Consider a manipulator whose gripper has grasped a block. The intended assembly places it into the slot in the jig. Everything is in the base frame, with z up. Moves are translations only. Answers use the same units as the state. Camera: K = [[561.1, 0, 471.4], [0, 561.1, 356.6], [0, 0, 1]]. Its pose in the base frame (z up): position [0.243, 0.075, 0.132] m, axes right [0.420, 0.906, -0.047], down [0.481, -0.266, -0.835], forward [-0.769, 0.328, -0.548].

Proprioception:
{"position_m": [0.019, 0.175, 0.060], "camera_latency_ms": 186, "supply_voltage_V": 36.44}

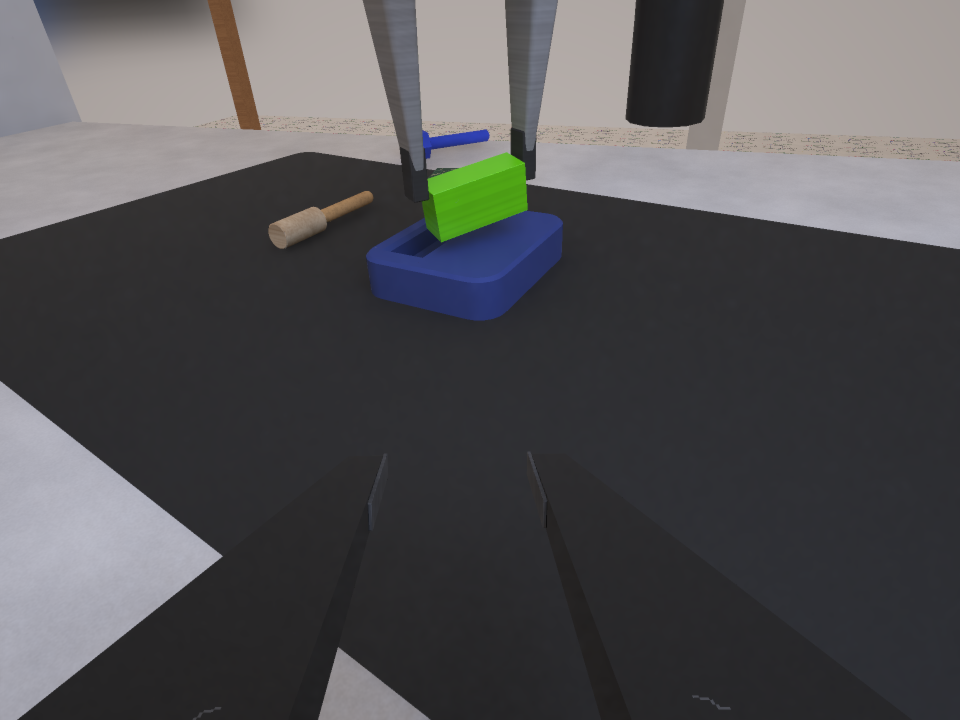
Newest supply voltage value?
36.44 V
